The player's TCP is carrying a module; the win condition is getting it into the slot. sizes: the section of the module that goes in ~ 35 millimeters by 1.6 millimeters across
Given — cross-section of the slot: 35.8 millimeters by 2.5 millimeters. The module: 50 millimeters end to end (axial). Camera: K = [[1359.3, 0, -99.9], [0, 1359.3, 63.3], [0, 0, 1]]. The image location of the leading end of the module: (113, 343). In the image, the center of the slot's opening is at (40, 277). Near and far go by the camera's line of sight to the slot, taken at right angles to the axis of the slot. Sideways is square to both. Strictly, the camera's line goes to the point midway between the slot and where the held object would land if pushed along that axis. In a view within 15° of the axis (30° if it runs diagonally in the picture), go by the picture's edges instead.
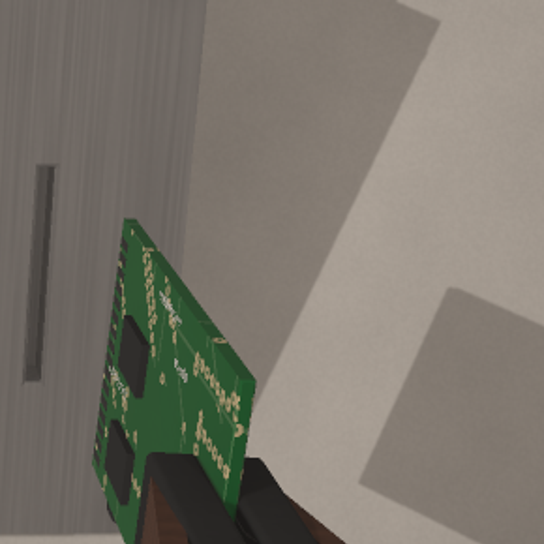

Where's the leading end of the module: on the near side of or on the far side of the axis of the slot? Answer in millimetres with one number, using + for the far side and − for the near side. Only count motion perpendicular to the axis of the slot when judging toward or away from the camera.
-1
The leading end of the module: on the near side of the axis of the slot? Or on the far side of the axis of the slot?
Near side
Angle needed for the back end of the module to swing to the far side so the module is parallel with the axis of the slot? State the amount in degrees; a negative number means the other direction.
3
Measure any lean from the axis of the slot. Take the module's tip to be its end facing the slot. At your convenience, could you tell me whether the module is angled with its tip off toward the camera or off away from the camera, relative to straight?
Away
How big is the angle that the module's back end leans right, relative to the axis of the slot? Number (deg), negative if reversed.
1
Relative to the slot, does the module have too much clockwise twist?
Yes.
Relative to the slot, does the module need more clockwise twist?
No.
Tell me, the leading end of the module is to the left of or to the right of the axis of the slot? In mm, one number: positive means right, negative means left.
6
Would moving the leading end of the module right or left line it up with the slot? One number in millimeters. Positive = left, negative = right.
6
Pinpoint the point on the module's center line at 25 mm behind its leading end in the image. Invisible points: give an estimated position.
(160, 429)
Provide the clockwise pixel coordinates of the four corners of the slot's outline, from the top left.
(39, 167), (55, 168), (41, 383), (25, 383)
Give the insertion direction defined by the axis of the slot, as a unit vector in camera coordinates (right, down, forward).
[-0.06, -0.26, 0.96]
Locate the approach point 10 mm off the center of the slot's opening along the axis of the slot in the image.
(51, 305)
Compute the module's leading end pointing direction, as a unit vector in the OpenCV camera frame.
[-0.06, -0.20, 0.98]
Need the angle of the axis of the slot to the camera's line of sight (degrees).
26 deg
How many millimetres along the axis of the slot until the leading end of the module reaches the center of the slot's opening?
29 mm
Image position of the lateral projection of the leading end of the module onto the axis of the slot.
(75, 365)
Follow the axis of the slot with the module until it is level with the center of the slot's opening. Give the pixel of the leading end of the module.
(73, 258)
